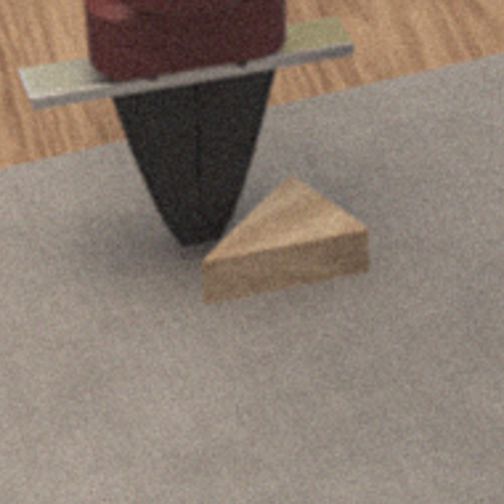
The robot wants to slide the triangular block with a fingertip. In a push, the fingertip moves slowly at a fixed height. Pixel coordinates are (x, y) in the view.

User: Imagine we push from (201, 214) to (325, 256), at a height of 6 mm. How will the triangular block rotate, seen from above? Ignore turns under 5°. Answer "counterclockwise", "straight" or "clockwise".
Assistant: clockwise
